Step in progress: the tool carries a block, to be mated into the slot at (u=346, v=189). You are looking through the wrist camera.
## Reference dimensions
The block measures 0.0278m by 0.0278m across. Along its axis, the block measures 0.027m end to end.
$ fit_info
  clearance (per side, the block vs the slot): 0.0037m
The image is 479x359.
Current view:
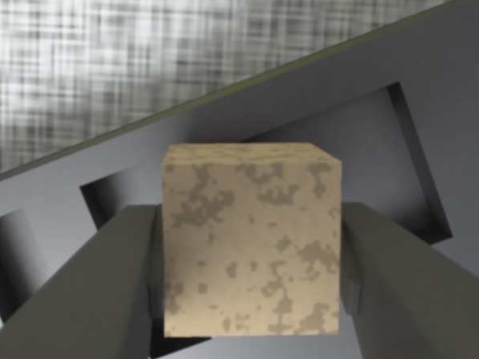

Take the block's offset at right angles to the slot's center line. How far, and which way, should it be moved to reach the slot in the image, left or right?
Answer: 22.5 mm right
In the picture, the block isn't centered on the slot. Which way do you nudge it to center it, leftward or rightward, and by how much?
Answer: Rightward, 22.5 mm
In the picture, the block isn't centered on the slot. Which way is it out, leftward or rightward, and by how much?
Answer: Leftward, 22.5 mm
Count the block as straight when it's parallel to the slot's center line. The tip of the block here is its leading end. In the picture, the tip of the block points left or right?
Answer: left
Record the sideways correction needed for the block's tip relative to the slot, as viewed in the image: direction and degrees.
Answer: Right, 2°
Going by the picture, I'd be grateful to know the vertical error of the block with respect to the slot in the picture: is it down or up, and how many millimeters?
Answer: Down, 3.6 mm
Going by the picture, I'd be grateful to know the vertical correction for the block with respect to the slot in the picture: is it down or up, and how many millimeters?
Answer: Up, 3.6 mm
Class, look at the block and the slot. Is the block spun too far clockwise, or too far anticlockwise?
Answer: clockwise
